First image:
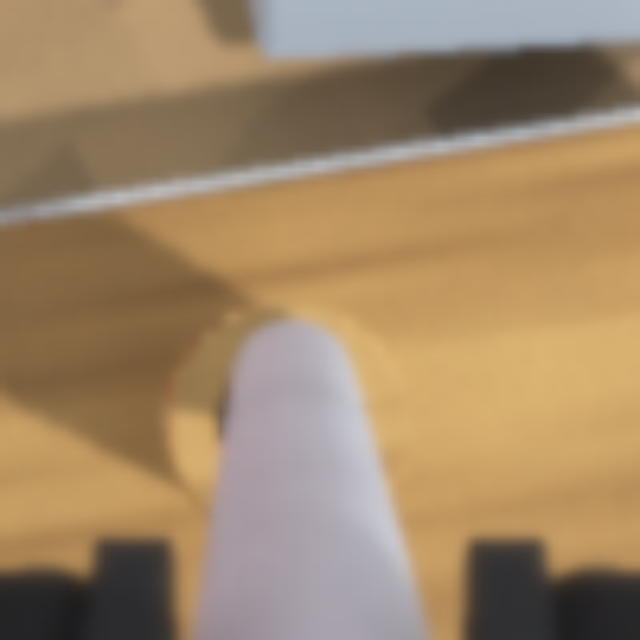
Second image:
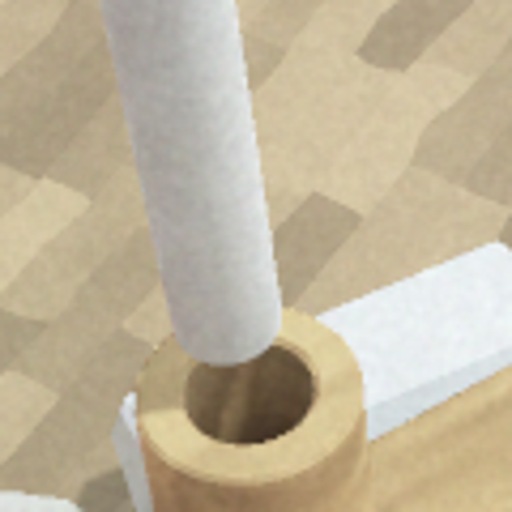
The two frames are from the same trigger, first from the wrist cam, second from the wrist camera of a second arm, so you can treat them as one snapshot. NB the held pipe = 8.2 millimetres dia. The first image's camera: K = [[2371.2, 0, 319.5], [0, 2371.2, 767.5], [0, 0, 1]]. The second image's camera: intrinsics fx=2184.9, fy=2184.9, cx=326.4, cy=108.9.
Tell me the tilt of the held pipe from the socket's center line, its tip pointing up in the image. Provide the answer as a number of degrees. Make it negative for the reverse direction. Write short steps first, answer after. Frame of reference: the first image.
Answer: Tip at [293, 381]
50 mm back along its center line: [300, 501]
If it were straight, that would be at [360, 376]
The difference has a component of 125.2 px down in the image
At about 21.28 px/mm, that's 125.2 / 21.28 = 5.9 mm
Its back end leans asin(5.9 / 50) = 7° that way, so its tip points up in the image
Answer: 7
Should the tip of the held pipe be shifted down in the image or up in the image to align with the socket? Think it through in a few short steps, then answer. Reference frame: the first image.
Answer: Tip at [293, 381], socket at [289, 425]
Gap along the axis ≈ 4.9 mm
Pushed straight in, it lands at [288, 381]
Its miss has a component of 43.4 px up in the image
Scale that way ≈ 14.43 px/mm
Offset = 43.4 / 14.43 = 3.0 mm
Answer: down
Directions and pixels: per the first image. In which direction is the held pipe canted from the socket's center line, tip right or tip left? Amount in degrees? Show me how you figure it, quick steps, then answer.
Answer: Tip at [293, 381]
50 mm back along its center line: [300, 501]
If it were straight, that would be at [360, 376]
The difference has a component of 59.3 px left
At about 21.01 px/mm, that's 59.3 / 21.01 = 2.8 mm
Its back end leans asin(2.8 / 50) = 3° that way, so its tip points right
Answer: right, 3°
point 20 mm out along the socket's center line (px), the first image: [309, 429]
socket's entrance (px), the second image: [248, 388]
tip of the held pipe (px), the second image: [227, 318]
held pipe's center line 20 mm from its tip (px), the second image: [195, 151]
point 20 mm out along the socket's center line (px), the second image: [222, 200]
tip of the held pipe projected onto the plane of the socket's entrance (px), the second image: [233, 360]
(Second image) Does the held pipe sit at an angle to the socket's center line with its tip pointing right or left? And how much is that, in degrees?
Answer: right, 1°
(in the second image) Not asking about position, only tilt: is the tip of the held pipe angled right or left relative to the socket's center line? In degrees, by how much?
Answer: right, 1°
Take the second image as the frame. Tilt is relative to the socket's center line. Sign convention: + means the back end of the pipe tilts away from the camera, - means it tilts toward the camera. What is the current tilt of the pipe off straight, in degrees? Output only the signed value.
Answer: -7
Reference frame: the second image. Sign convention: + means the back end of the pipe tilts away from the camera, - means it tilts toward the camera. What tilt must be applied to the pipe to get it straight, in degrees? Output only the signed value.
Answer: +7
